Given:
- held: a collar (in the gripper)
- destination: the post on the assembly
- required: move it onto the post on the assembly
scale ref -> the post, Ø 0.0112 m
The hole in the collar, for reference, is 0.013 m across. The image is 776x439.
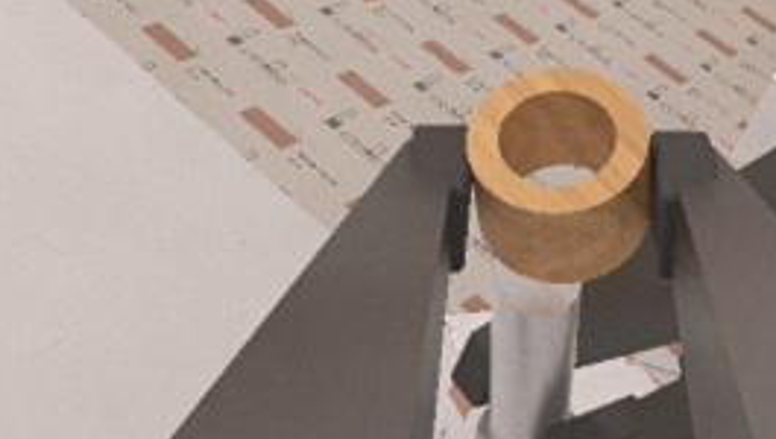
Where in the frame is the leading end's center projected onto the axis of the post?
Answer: (541, 194)
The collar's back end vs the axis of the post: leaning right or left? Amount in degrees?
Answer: Left, 5 degrees
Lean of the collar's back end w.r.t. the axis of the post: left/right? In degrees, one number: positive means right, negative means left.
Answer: -5
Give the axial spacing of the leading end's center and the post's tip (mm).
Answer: 16.6 mm
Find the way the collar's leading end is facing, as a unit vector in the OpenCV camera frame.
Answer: [0.07, 0.71, 0.70]
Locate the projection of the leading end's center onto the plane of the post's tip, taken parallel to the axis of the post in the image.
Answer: (557, 293)
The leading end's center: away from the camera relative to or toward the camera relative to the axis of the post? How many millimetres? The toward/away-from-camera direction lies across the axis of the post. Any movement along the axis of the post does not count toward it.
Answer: Toward, 2.1 mm
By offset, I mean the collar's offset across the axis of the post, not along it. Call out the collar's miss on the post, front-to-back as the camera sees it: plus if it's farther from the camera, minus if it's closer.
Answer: -2.1 mm
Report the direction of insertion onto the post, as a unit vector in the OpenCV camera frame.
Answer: [-0.03, 0.73, 0.68]
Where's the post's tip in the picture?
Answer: (536, 277)
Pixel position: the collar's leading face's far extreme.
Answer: (566, 142)
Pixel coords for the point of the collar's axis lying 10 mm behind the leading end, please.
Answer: (558, 158)
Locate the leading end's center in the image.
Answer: (563, 210)
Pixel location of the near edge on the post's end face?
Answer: (534, 316)
